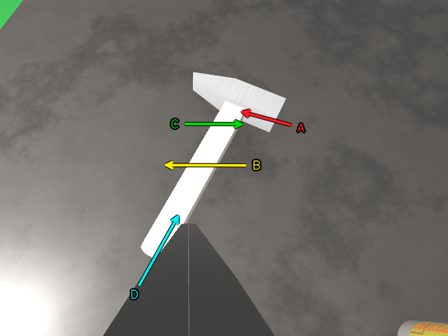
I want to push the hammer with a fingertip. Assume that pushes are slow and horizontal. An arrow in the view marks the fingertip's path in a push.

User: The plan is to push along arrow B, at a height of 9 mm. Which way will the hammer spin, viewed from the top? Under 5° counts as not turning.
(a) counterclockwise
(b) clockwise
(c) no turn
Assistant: b

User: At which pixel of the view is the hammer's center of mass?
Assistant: (238, 108)

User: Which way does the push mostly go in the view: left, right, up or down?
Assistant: left

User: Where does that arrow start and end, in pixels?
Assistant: From (245, 165) to (166, 165)
